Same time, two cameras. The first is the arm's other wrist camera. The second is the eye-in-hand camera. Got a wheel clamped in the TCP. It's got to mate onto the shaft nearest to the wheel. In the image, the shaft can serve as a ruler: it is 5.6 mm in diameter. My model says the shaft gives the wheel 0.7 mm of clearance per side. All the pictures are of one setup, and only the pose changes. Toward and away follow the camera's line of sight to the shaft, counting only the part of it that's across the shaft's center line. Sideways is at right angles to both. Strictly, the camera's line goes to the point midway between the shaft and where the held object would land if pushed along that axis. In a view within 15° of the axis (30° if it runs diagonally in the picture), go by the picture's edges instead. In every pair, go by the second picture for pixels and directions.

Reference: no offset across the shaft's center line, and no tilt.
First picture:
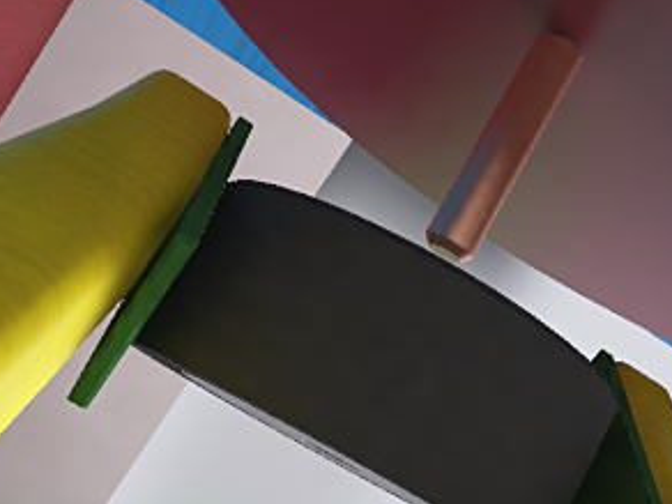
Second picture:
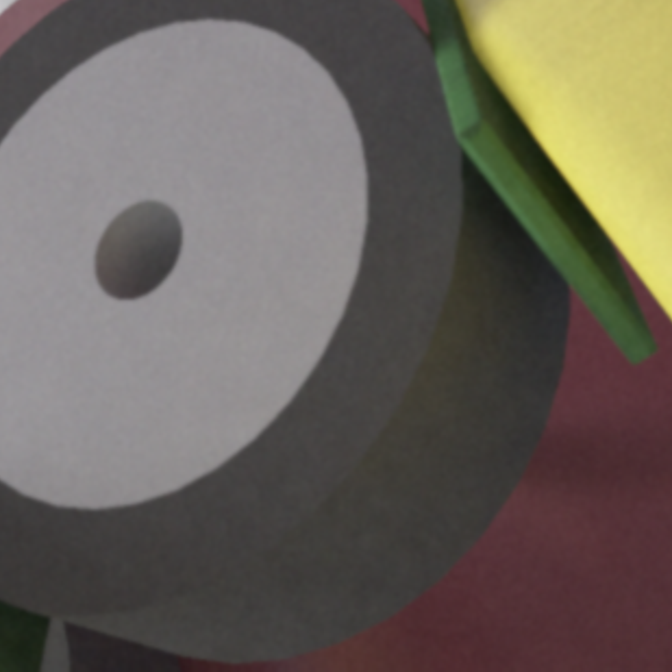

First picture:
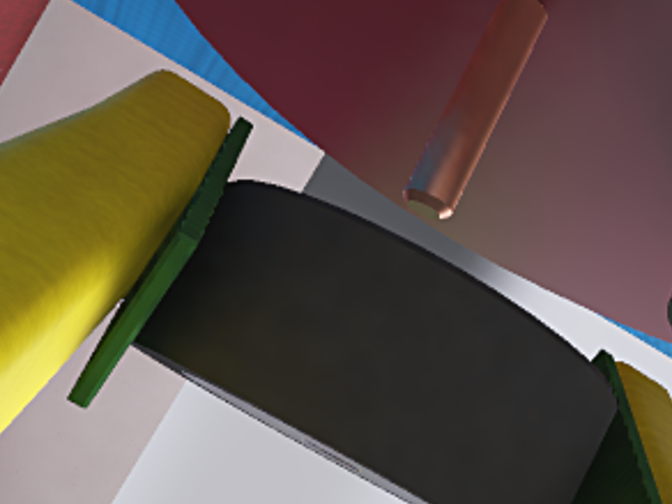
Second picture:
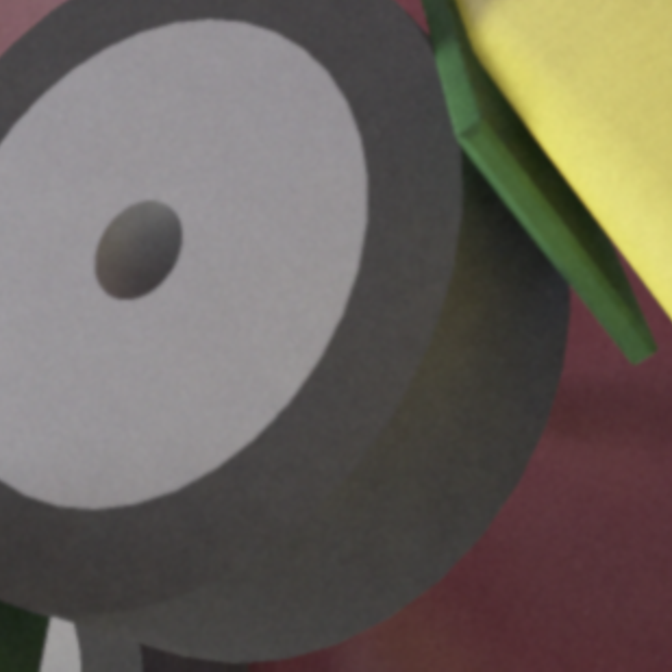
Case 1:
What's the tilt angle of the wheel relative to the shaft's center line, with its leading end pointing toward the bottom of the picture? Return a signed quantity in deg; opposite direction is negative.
+4.4

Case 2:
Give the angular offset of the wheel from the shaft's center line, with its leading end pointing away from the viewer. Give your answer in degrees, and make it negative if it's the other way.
-2.6

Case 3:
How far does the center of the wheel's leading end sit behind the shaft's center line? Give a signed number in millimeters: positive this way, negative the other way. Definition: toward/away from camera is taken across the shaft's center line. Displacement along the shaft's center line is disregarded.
+2.3
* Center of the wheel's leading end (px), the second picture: (279, 338)

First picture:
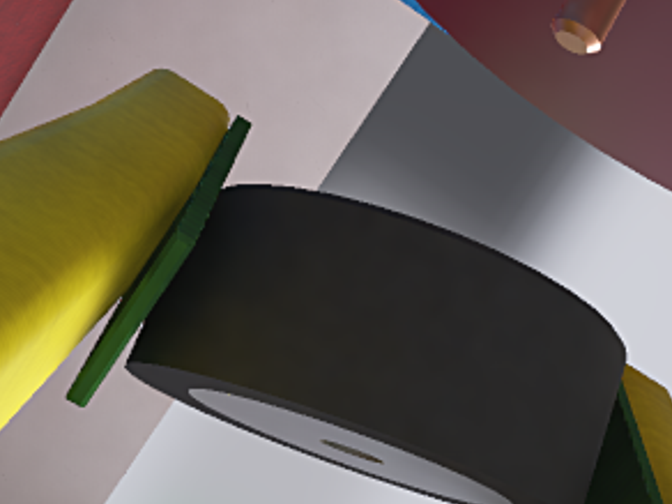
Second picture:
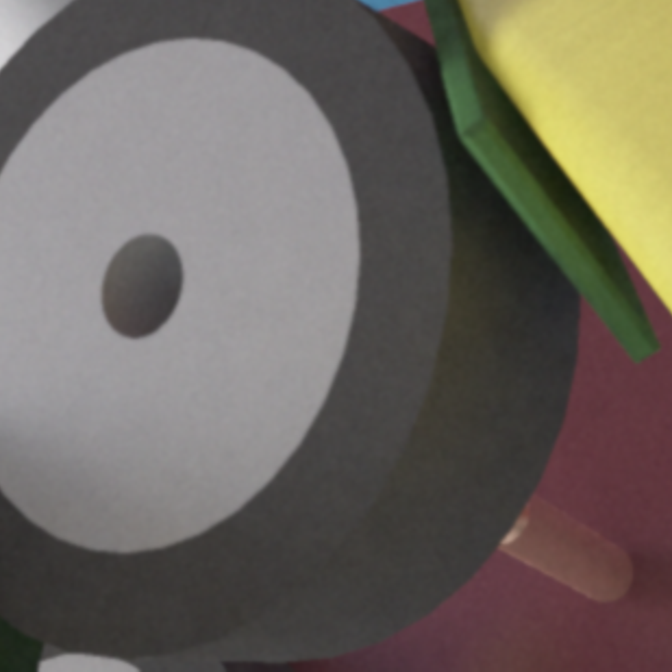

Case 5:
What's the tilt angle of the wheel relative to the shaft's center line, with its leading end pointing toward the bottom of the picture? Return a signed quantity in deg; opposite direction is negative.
-9.5

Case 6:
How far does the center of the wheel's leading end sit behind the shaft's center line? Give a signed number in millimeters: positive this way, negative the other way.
+5.7
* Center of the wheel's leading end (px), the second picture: (299, 332)

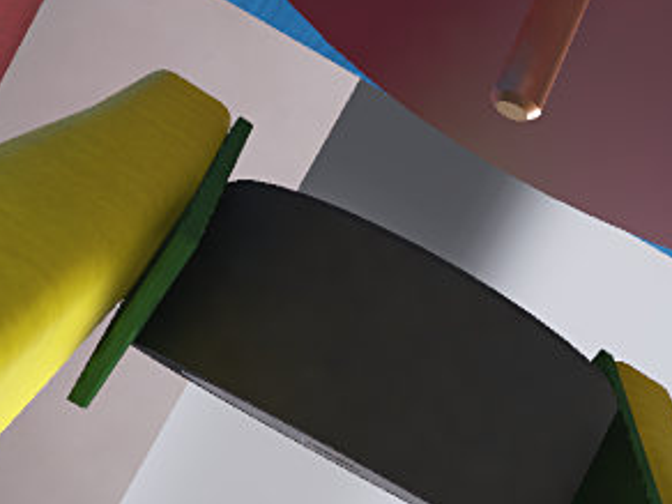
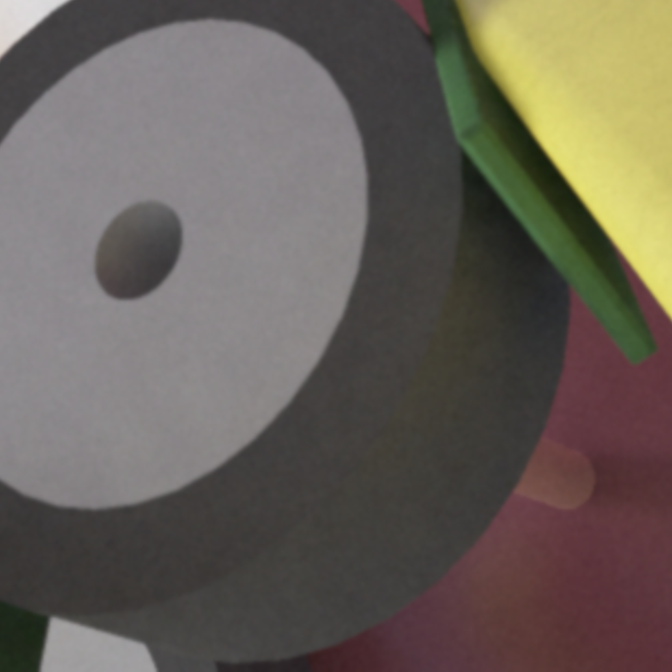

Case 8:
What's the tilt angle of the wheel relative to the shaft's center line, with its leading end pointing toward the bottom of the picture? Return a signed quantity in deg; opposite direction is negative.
+5.7

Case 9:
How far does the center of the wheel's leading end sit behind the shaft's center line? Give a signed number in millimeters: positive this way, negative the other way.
+2.4
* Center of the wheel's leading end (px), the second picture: (279, 338)
